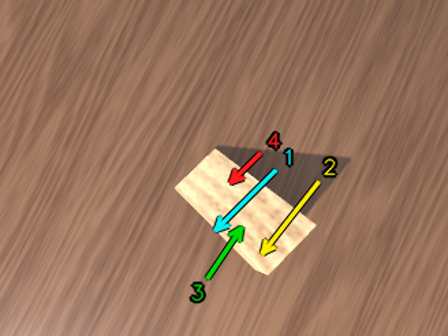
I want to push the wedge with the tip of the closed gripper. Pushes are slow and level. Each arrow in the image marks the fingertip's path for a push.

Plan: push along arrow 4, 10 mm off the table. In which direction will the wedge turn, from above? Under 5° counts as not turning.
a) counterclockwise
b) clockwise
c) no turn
a
